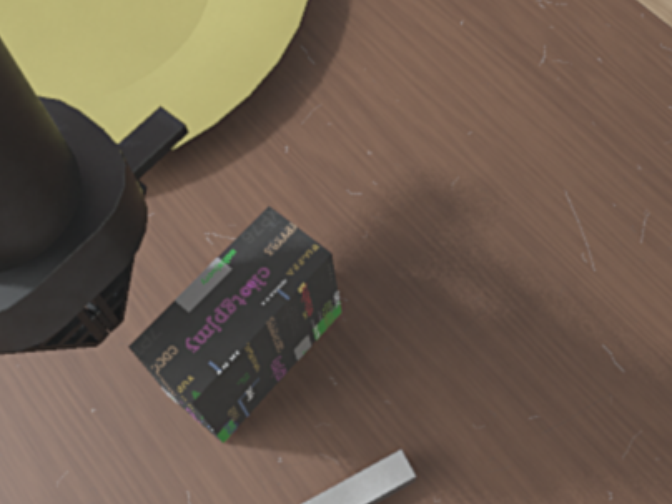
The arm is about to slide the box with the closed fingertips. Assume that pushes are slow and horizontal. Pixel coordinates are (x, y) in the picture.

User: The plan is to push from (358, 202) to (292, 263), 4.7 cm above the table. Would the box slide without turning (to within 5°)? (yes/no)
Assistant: yes
